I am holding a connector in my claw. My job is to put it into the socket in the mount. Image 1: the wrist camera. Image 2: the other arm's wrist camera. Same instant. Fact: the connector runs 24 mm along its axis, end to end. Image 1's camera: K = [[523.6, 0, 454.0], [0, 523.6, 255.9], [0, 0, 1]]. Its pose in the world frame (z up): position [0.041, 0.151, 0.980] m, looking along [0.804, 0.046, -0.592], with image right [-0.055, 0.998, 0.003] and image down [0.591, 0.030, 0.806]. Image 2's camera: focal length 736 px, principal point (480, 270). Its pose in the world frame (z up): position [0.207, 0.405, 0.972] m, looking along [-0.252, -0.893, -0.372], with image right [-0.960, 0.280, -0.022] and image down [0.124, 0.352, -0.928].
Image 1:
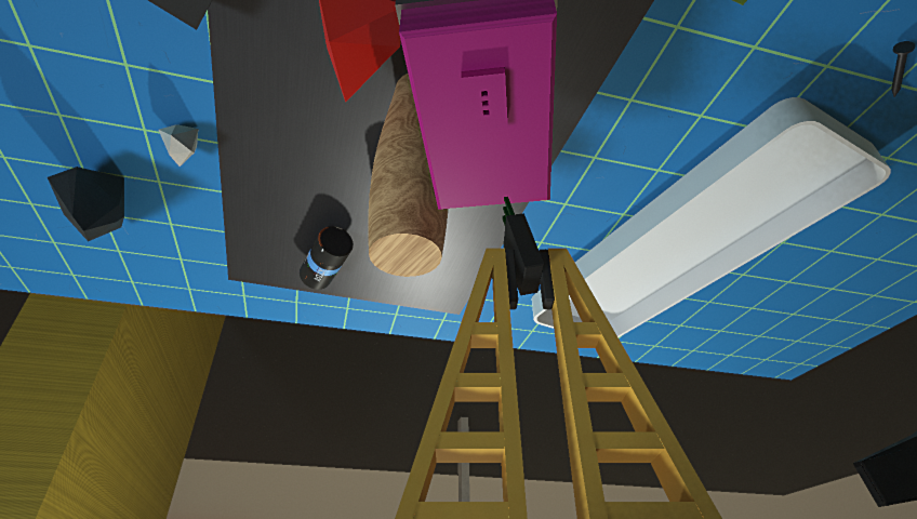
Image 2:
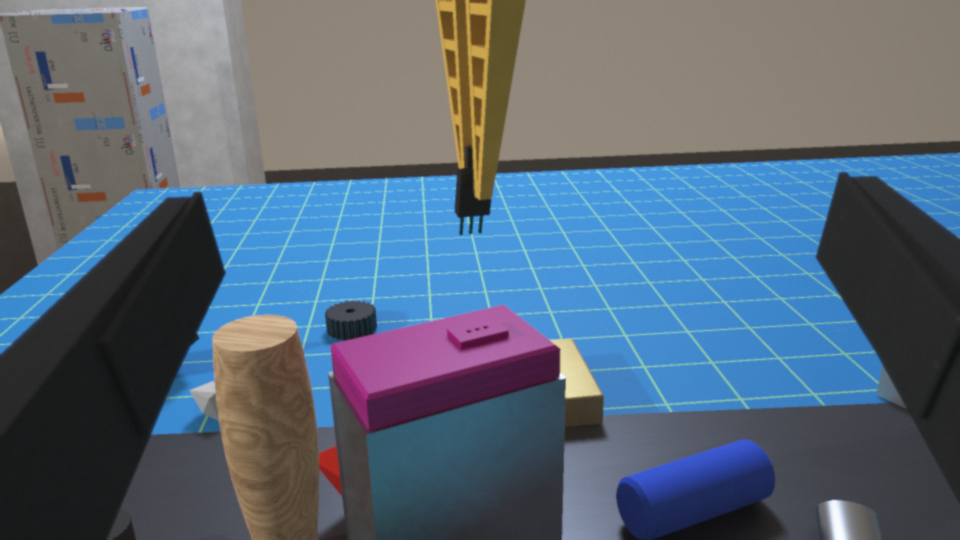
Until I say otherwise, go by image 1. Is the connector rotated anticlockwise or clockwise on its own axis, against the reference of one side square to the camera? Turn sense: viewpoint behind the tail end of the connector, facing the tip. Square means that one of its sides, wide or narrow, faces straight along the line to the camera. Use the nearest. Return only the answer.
Clockwise

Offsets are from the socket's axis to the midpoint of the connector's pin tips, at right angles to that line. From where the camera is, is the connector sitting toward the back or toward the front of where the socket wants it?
back

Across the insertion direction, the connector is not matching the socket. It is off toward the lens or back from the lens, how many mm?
Back from the lens, 3.3 mm.

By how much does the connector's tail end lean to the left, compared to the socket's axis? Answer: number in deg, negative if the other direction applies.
-12

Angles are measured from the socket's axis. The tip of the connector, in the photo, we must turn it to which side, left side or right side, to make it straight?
right

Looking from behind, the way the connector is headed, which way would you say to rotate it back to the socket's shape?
Counterclockwise.
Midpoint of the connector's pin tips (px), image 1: (504, 207)
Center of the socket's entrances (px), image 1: (485, 103)
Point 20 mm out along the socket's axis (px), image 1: (488, 148)
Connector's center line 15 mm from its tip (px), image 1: (521, 251)
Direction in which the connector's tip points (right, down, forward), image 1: [-0.20, -0.77, 0.61]
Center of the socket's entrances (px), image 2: (477, 329)
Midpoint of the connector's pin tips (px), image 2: (470, 233)
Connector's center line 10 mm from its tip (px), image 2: (472, 208)
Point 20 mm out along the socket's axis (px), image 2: (476, 279)
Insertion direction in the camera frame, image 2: [0.02, 0.93, 0.37]
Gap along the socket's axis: 39.4 mm
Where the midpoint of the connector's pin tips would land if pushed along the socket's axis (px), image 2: (473, 334)
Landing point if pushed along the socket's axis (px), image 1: (497, 111)

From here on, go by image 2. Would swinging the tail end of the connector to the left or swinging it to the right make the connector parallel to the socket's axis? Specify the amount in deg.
6° left

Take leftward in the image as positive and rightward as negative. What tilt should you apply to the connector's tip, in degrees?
-6°

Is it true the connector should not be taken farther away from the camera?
No
